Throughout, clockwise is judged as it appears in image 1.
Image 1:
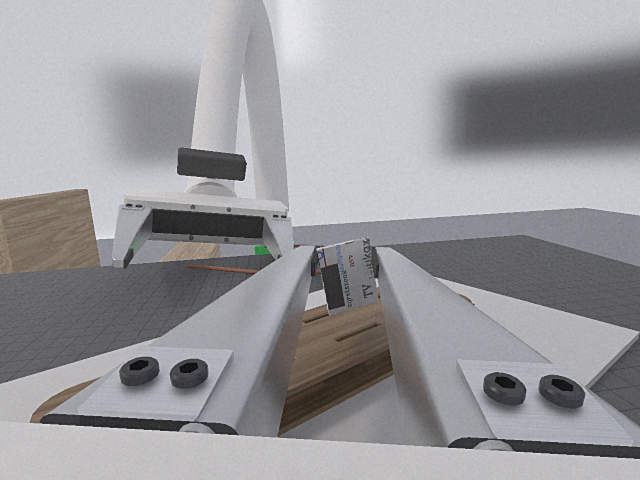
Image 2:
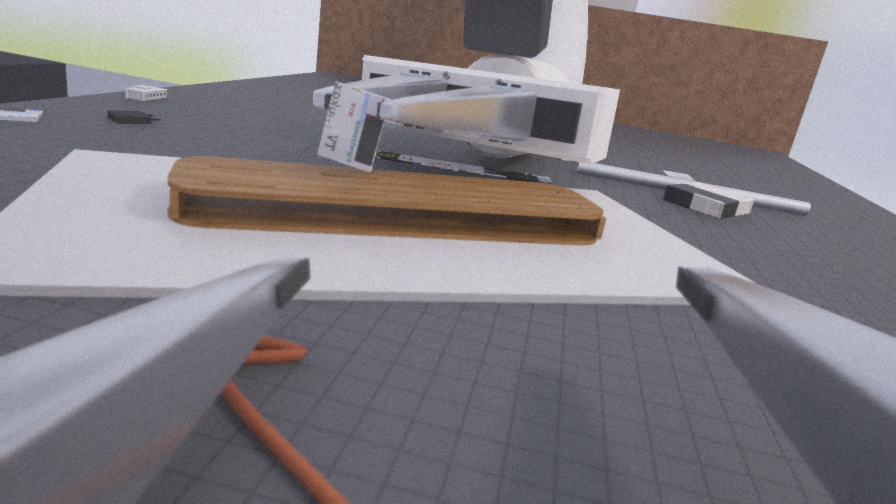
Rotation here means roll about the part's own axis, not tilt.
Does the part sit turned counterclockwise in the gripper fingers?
yes
